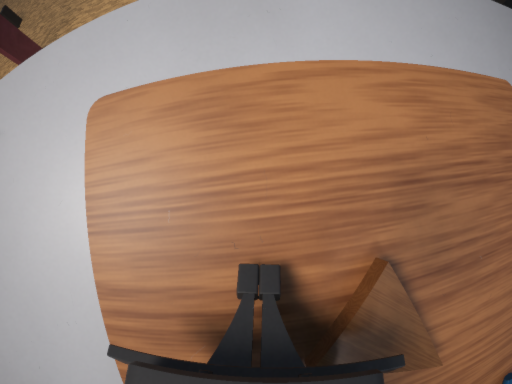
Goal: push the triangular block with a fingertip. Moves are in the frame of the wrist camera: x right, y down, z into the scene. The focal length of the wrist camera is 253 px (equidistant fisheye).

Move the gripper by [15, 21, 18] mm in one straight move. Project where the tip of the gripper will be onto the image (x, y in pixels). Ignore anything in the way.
[284, 291]

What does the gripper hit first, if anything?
The table
